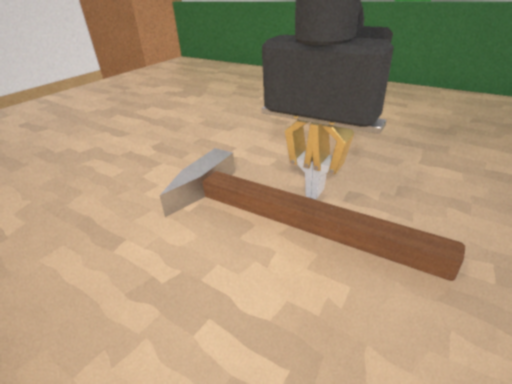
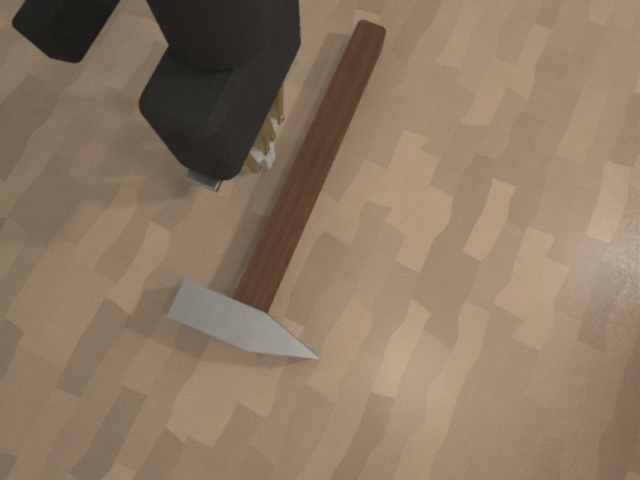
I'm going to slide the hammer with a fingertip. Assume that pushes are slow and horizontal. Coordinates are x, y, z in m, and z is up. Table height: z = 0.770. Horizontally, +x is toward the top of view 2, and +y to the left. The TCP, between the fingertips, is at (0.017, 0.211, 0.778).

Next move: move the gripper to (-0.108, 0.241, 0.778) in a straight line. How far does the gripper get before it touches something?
About 0.100 m
